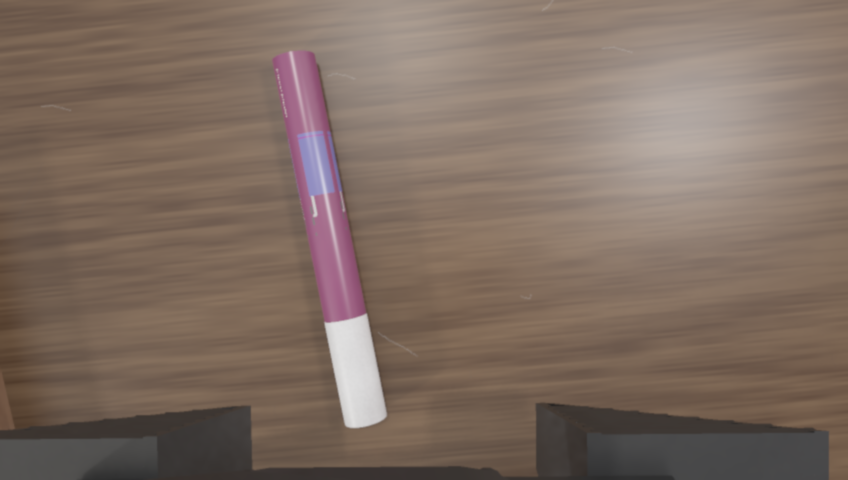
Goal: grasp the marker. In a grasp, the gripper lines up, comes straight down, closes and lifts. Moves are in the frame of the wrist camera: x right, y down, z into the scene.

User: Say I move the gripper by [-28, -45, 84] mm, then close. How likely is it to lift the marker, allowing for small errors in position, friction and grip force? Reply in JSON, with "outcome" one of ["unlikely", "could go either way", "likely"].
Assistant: {"outcome": "unlikely"}
